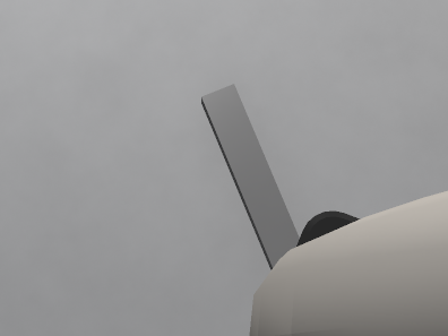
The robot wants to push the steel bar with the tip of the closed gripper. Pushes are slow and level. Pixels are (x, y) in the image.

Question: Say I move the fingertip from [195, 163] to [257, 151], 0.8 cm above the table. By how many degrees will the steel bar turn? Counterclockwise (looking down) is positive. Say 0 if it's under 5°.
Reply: -23
